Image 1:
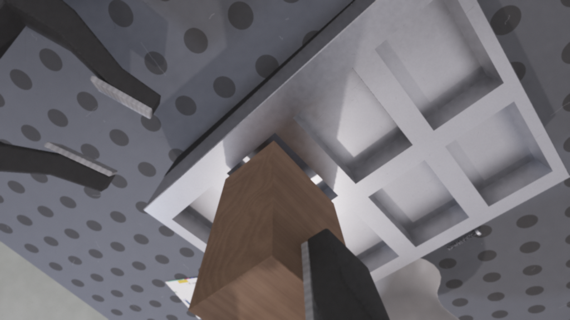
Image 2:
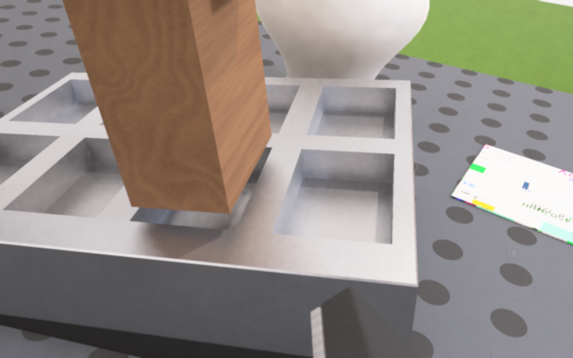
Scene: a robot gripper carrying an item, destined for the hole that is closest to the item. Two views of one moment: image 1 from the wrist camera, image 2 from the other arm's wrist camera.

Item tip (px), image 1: [281, 191]
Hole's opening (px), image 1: [283, 184]
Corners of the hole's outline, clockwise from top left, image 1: [226, 173], [275, 132], [338, 195], [290, 228]
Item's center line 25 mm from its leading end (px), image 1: [282, 223]
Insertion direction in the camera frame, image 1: [0.00, -0.49, 0.87]
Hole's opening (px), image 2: [208, 180]
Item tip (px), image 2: [208, 168]
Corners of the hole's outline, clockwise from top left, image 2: [188, 142], [272, 147], [235, 230], [129, 221]
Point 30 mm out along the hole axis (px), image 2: [194, 98]
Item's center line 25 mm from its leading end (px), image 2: [193, 98]
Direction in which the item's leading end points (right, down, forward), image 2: [0.09, 0.84, 0.54]
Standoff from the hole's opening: 5 mm
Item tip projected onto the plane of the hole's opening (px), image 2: [210, 181]
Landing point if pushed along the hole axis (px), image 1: [281, 185]

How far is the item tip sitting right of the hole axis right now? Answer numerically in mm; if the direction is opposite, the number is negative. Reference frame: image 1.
-1

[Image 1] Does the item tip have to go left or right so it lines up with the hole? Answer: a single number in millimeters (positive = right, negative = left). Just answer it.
1

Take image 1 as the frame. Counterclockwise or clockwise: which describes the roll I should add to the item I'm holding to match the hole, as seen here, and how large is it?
Counterclockwise, 2°.

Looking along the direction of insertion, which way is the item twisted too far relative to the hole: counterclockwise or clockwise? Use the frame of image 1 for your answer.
clockwise

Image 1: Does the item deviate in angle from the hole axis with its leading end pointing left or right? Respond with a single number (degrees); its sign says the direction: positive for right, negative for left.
-1

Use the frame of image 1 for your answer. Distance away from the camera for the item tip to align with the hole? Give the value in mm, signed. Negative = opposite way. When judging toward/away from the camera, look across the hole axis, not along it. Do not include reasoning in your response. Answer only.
0

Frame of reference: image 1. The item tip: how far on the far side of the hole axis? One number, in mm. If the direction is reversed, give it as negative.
0

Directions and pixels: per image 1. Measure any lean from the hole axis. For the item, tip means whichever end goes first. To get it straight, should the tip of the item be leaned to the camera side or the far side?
Lean it 2° to the camera side.

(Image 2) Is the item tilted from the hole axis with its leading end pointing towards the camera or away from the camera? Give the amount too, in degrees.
1° towards
